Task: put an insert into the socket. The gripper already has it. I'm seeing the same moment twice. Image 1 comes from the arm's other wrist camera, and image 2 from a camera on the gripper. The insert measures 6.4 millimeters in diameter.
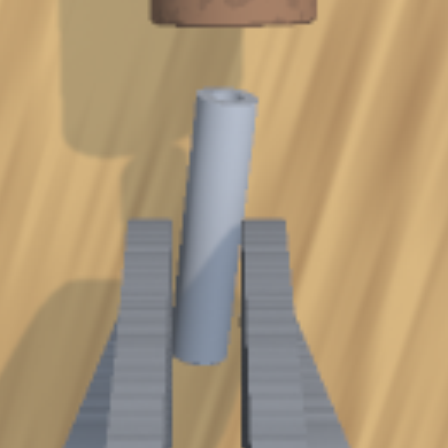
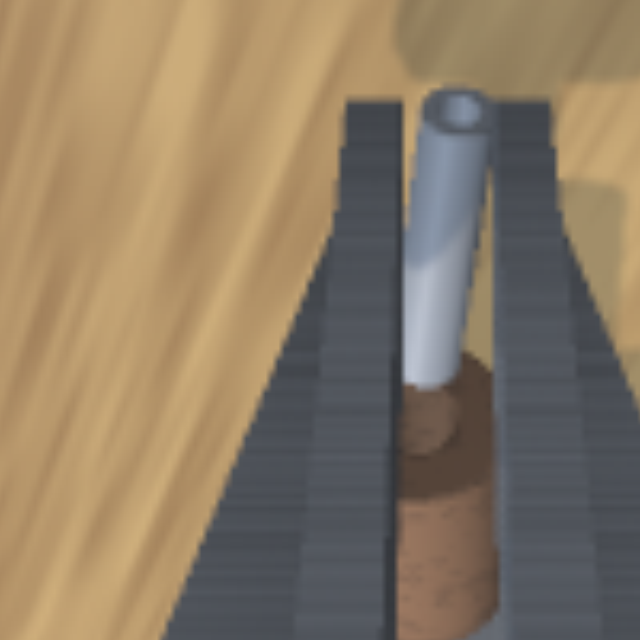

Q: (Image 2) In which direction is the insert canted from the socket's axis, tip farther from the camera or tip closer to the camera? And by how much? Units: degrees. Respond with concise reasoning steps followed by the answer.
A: Tip at (423, 359)
20 mm back along its center line: (447, 194)
If it were straight, that would be at (418, 228)
The difference has a component of 35.8 px farther from the camera
At about 9.86 px/mm, that's 35.8 / 9.86 = 3.6 mm
Its tail end leans asin(3.6 / 20) = 10° that way, so its tip points closer to the camera
=> 10 degrees closer
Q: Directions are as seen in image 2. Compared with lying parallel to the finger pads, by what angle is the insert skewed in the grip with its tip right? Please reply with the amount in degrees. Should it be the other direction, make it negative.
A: -6
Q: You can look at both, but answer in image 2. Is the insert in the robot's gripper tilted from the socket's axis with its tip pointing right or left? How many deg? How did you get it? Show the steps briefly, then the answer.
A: Tip at (423, 359)
20 mm back along its center line: (447, 194)
If it were straight, that would be at (418, 228)
The difference has a component of 30.9 px right
At about 12.14 px/mm, that's 30.9 / 12.14 = 2.5 mm
Its tail end leans asin(2.5 / 20) = 7° that way, so its tip points left
=> 7 degrees left
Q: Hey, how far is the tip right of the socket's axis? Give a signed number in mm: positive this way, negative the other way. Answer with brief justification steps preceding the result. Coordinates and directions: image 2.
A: Tip at (423, 359), socket at (417, 418)
Gap along the axis ≈ 7.7 mm
Pushed straight in, it lands at (425, 405)
Its miss has a component of 8.6 px right
Scale that way ≈ 11.06 px/mm
Offset = 8.6 / 11.06 = 0.8 mm
=> 0.8
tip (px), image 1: (227, 96)
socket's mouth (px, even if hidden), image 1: (233, 22)
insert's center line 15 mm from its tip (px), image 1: (211, 231)
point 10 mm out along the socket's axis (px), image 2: (414, 359)
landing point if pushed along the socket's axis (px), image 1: (226, 21)
